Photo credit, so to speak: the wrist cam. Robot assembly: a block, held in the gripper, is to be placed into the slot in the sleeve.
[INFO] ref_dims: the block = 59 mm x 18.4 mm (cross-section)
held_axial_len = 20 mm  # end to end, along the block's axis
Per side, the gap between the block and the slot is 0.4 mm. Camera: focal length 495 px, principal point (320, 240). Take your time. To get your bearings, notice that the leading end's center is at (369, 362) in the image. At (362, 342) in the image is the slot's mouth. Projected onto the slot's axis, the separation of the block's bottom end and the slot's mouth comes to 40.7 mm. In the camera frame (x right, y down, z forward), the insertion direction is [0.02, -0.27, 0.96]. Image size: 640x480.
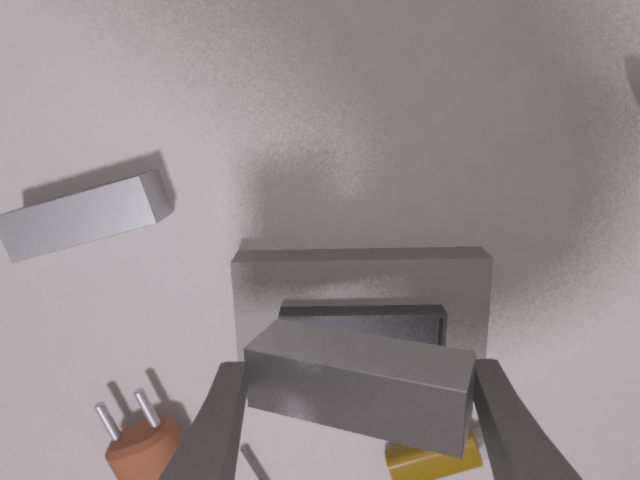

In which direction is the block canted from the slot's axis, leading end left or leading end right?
Right
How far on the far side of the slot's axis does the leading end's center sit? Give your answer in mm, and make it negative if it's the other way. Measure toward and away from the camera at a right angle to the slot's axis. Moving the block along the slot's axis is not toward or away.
-14.5
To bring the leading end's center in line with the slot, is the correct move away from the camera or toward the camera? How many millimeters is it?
Away, 14.5 mm
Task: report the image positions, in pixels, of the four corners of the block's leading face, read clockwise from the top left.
(277, 318), (476, 351), (472, 411), (280, 371)
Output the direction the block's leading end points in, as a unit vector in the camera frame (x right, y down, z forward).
[0.39, -0.26, 0.88]
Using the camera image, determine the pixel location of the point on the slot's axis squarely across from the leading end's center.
(370, 406)
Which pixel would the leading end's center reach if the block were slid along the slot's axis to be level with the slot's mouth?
(361, 306)
